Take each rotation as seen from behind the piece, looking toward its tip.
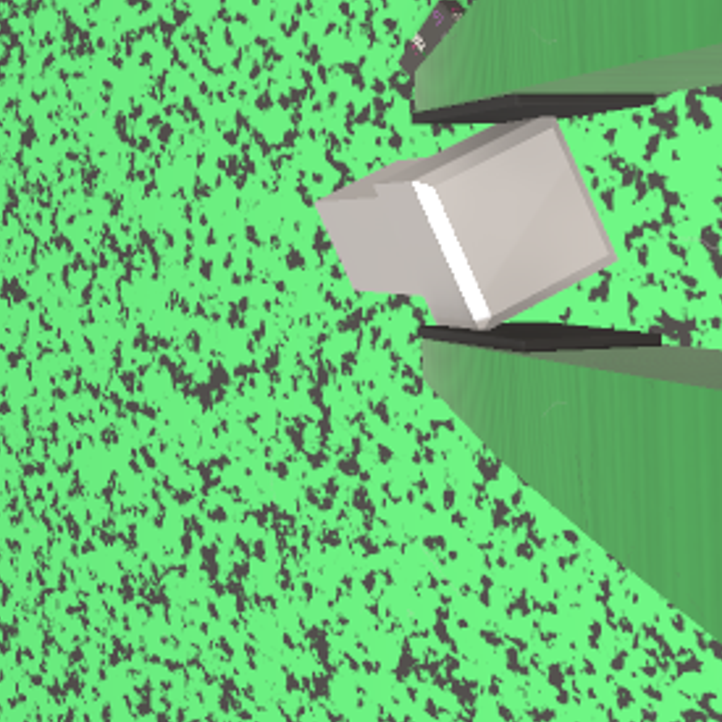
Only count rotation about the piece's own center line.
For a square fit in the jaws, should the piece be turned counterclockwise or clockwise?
clockwise
